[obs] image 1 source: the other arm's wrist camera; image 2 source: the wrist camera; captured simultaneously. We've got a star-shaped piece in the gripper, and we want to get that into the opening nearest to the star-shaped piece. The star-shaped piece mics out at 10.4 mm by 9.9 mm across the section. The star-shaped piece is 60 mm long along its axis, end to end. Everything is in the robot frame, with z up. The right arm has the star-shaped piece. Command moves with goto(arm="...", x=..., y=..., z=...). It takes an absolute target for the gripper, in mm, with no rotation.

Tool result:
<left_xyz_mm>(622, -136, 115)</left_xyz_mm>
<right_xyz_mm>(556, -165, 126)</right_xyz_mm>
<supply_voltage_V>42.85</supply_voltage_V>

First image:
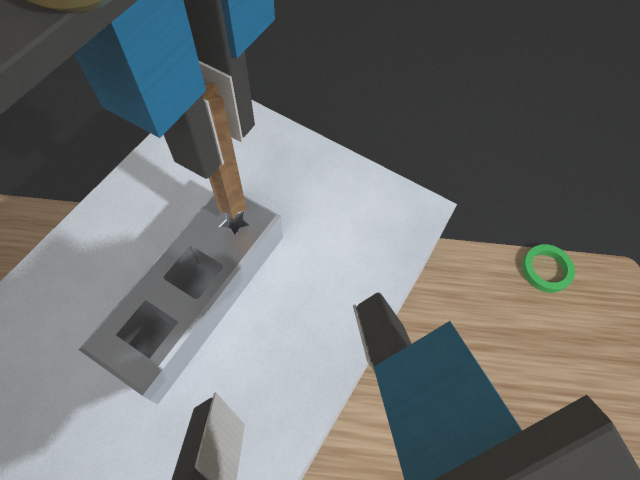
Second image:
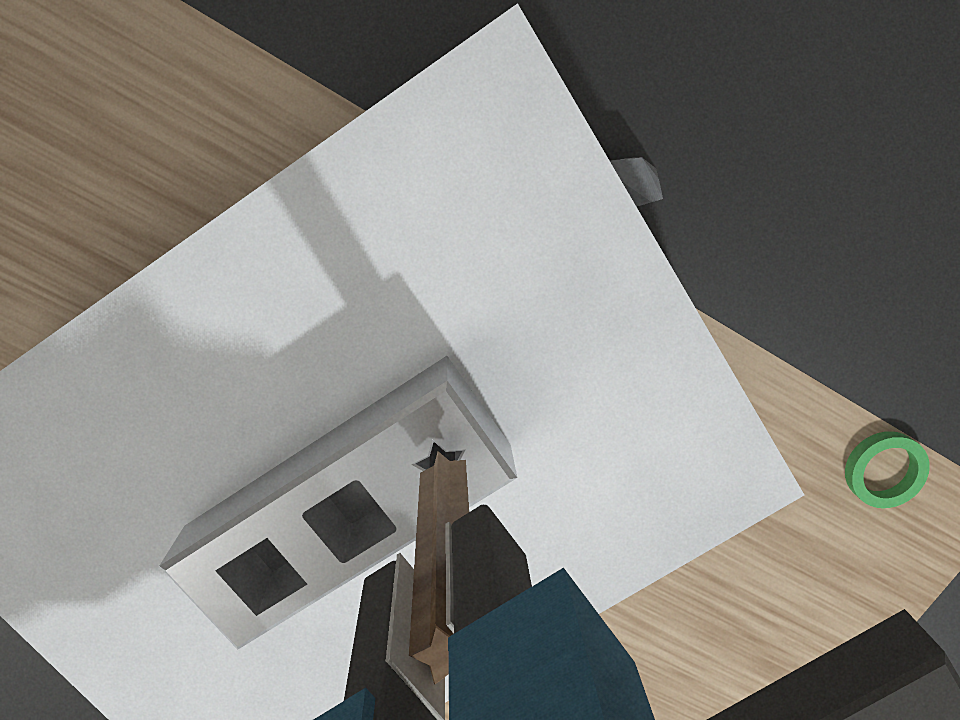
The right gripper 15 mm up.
goto(arm="right", x=556, y=-165, z=141)
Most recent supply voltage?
42.85 V
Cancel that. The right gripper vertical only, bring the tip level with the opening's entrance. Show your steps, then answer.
Now at (556, -165, 126)
Move by (0, 0, -7)
x: 556 + 0 = 556
y: -165 + 0 = -165
z: 126 - 7 = 119
=> goto(arm="right", x=556, y=-165, z=119)
